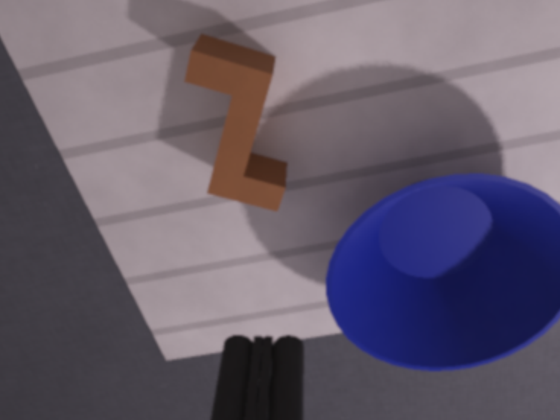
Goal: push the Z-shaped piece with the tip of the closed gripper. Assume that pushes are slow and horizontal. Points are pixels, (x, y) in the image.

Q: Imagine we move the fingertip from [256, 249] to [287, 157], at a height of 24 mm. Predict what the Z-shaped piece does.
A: It slides, and turns counterclockwise by about 30° (seen from above).
